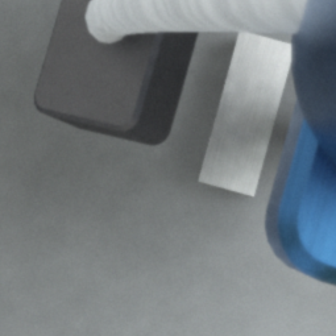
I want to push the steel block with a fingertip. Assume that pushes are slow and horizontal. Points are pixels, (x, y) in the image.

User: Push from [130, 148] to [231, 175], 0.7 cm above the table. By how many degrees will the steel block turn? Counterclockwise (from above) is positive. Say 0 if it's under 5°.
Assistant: 28

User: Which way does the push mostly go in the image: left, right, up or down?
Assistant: right
